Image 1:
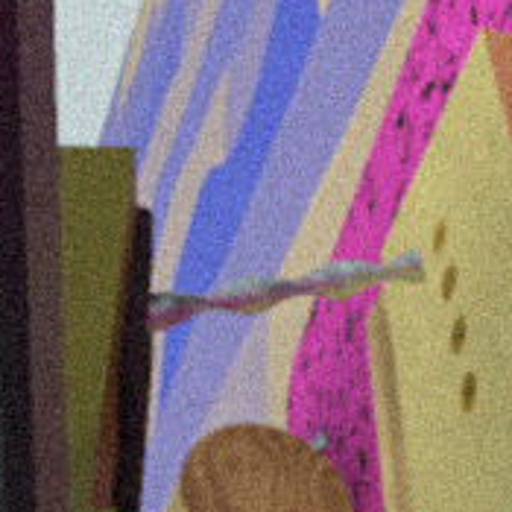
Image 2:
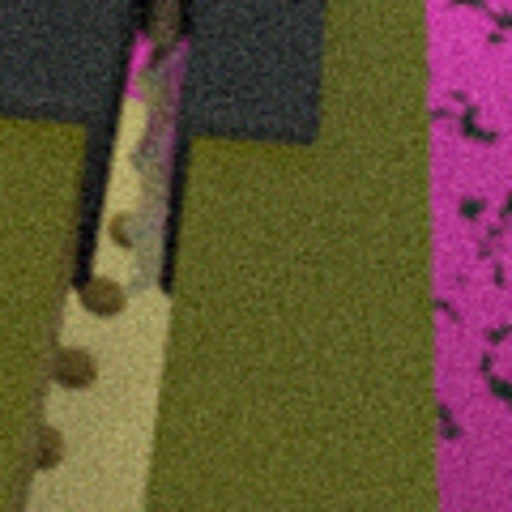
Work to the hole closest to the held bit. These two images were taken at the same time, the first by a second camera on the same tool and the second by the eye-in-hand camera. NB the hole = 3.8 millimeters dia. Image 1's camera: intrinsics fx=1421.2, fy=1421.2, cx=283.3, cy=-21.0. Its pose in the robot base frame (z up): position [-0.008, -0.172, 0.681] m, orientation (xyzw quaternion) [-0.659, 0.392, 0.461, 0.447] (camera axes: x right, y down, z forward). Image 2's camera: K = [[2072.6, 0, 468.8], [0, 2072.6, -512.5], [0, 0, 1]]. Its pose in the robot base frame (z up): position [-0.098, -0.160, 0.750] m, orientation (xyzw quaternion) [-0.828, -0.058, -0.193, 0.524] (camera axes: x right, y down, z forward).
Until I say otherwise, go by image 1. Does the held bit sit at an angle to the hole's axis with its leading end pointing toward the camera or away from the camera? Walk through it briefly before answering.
If it were straight, the held bit would be seen about 72° from end-on
It's seen about 67° from end-on
Its rear end leans 72 - 67 = 5° toward the camera, so its leading end points away from the camera
So: Away
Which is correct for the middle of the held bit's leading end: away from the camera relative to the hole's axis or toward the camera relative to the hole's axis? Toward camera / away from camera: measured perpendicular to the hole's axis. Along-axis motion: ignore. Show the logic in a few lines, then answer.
Image 1: leading end at (420, 266), hole at (448, 282)
Image 2: leading end at (143, 280), hole at (102, 296)
Let g be the gap along the axis, d the offset away from image 1's camera, and s the offset downward in image 1
s ≈ -1.0 mm
In image 1 it looks 2.9 mm out along the axis: 0.95 g + 0.33 d = 2.9
In image 2 it looks 2.2 mm across the axis (right is positive): -0.67 d - 0.75 s = 2.2
Solving: g = 3.8 mm, d = -2.2 mm
So: Toward
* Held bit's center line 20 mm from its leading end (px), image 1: (221, 301)
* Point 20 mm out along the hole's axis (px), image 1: (251, 242)
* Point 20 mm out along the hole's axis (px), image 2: (194, 91)
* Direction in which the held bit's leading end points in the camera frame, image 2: [-0.14, 0.76, 0.63]
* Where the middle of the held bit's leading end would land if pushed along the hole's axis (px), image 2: (126, 318)
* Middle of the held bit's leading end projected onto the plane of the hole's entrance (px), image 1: (457, 274)
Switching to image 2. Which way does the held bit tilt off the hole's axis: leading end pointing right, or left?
Right
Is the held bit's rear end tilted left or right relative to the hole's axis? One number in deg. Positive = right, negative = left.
-10
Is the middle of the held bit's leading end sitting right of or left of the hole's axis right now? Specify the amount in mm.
Right, 2.2 mm
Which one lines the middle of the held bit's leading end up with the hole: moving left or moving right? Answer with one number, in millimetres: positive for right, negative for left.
-2.2
